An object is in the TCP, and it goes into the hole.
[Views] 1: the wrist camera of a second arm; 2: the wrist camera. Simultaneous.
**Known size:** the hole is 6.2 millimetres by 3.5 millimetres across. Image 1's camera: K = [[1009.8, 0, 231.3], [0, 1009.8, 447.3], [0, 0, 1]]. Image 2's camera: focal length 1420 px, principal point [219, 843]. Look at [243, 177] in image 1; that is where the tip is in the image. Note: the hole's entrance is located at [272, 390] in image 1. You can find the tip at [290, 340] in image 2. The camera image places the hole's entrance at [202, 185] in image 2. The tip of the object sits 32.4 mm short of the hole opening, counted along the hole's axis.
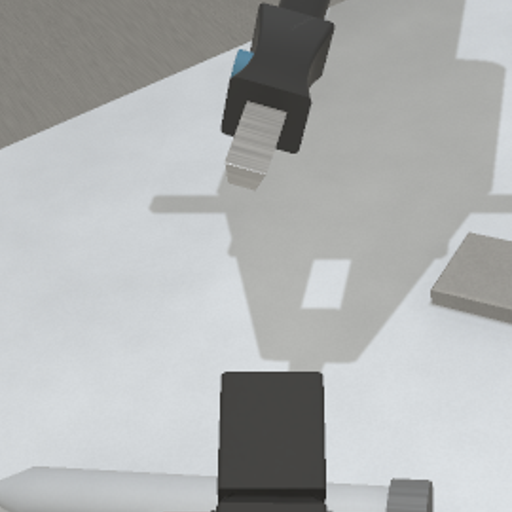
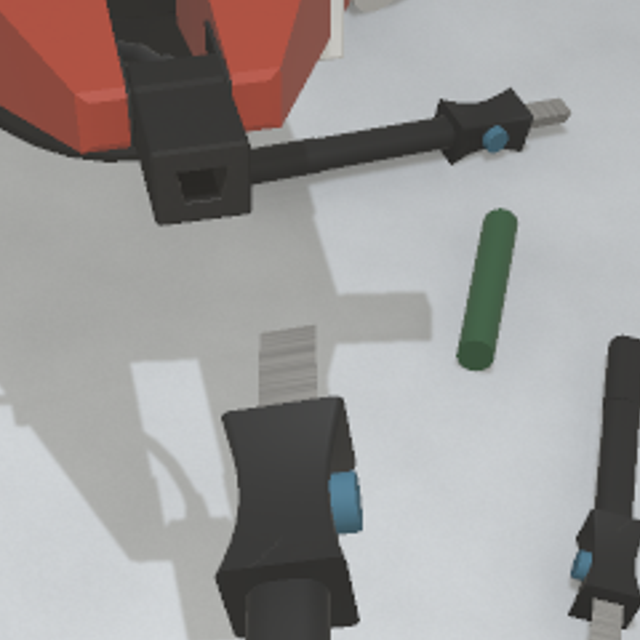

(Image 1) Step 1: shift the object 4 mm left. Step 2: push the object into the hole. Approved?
No. That move goes the wrong way. Tilt the object's back end 11.6° left and 8.0° closer to the camera, pivoting on its tip. Turn it 10.4° clockwise, as seen from its back end. Move the object 4 mm right. Then guide it straight in.
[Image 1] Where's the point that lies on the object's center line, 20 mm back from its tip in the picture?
[274, 89]
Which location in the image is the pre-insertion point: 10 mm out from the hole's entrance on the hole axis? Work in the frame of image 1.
[272, 319]
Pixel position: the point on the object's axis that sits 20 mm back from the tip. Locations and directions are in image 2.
[289, 492]
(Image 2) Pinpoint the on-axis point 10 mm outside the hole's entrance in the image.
[216, 231]
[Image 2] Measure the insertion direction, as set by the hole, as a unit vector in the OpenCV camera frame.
[-0.16, -0.78, 0.61]
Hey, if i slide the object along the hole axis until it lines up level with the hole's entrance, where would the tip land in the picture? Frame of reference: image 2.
[235, 179]
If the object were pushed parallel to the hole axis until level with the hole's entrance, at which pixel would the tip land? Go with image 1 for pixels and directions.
[238, 389]
